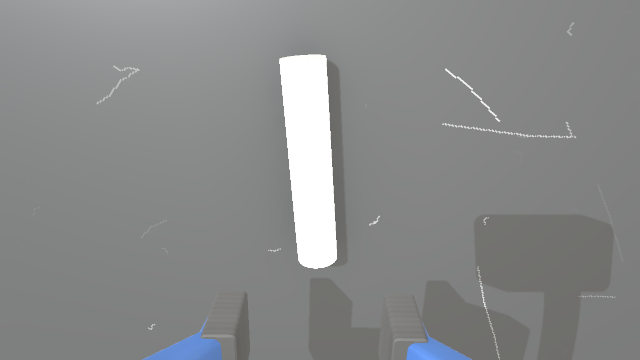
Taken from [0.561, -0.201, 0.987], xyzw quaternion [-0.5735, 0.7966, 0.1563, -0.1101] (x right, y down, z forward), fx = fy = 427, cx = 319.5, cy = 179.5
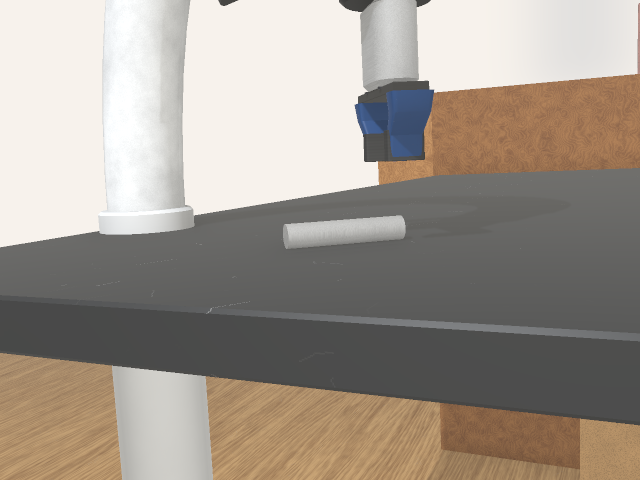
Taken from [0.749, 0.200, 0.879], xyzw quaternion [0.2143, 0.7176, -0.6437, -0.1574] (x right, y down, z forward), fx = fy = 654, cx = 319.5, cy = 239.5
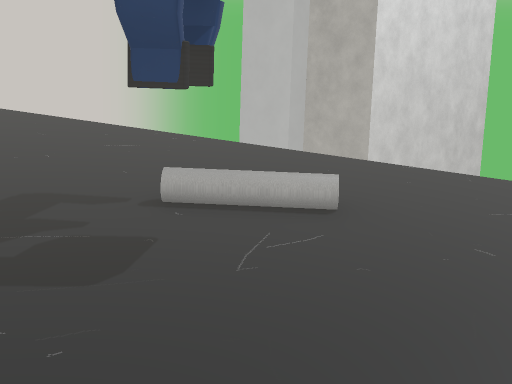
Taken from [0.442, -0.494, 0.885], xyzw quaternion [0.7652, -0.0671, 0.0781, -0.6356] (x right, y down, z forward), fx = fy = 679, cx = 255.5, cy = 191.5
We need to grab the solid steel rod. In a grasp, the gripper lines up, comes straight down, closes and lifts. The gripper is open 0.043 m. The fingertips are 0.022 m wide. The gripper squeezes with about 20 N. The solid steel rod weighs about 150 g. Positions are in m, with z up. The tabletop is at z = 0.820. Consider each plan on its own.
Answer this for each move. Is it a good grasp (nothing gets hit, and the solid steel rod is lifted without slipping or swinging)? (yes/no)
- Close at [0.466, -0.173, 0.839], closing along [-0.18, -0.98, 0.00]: no
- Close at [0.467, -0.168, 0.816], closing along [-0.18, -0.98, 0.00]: no
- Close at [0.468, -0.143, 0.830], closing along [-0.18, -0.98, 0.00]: no
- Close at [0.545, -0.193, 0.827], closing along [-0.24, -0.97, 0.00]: yes
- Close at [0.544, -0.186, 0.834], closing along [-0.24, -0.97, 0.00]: no
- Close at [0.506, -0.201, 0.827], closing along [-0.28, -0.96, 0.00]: no
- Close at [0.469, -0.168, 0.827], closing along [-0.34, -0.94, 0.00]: yes
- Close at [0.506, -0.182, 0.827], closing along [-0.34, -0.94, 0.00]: yes
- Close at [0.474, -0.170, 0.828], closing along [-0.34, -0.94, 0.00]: yes
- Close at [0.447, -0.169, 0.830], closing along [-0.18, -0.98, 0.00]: no
